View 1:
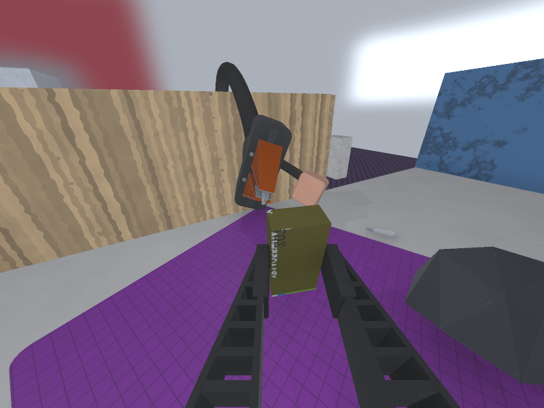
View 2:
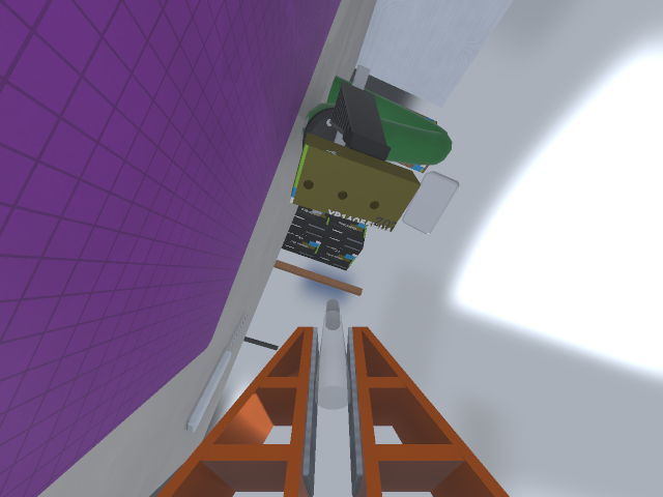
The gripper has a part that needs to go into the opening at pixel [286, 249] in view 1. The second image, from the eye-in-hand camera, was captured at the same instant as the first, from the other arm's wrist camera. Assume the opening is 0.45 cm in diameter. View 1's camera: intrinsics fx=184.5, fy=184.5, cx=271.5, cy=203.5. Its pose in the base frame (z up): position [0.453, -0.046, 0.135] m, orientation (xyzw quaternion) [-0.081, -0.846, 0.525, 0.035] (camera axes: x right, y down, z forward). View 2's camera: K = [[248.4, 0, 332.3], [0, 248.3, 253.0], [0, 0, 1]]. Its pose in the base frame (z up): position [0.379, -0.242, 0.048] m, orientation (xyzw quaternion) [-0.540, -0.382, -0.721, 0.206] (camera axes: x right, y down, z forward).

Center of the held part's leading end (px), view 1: (263, 203)
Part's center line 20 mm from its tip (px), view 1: (265, 193)
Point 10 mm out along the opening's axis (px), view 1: (282, 238)
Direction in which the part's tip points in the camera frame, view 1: [-0.07, 0.48, -0.88]
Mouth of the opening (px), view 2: (342, 195)
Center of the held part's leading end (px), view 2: (332, 302)
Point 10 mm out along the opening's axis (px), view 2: (343, 206)
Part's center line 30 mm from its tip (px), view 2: (332, 397)
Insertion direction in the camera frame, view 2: [-0.02, -0.66, 0.75]
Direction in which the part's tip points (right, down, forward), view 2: [0.00, -0.45, 0.90]
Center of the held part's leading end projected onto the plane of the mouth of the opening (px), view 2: (330, 204)
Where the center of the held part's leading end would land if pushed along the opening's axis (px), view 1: (276, 255)

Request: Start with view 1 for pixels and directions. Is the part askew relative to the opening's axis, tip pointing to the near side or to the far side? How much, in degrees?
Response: Near side, 9 degrees

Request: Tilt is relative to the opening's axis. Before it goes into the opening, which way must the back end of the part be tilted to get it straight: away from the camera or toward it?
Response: The back end must be tilted 9° toward the camera.

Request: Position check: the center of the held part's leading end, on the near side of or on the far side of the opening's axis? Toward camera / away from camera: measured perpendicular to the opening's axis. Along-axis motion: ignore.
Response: Far side

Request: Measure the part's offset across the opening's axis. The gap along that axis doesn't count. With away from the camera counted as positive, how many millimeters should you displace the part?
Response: -2.6 mm

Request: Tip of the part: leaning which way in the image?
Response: Left

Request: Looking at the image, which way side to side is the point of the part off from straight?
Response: Left

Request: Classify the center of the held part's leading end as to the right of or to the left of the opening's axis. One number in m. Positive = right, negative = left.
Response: -0.0070

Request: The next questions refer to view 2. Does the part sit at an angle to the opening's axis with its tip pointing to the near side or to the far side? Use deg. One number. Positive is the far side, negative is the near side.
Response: 15

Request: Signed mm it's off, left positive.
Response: 6.2 mm

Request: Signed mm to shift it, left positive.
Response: -6.2 mm
